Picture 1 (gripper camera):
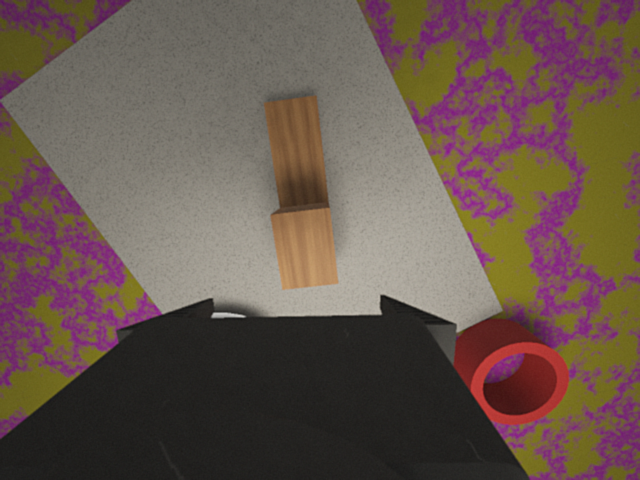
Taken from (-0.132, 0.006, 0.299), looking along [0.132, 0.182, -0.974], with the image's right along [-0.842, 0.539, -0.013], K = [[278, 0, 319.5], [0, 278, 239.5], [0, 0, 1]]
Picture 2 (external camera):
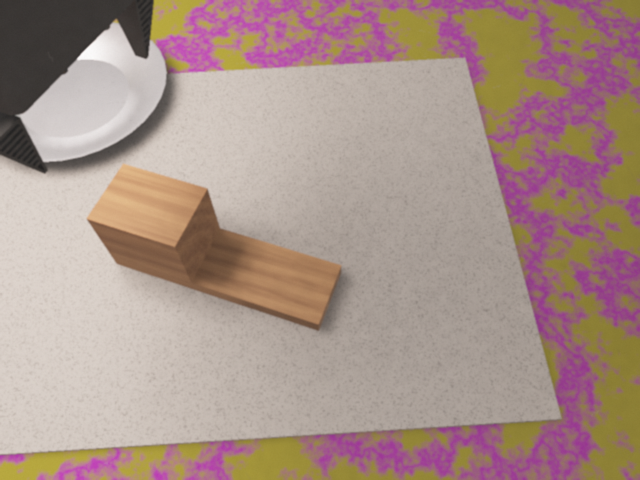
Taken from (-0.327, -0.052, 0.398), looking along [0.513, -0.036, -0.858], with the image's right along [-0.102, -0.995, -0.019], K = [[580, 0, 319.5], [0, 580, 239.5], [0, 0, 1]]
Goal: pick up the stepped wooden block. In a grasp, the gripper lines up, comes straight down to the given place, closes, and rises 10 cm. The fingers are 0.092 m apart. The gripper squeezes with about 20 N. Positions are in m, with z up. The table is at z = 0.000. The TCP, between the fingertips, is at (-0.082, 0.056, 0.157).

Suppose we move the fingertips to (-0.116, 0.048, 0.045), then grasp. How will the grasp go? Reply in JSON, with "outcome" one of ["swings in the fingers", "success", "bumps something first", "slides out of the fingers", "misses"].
{"outcome": "bumps something first"}

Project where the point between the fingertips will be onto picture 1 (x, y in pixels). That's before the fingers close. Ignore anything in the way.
(333, 224)

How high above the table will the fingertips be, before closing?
0.045 m
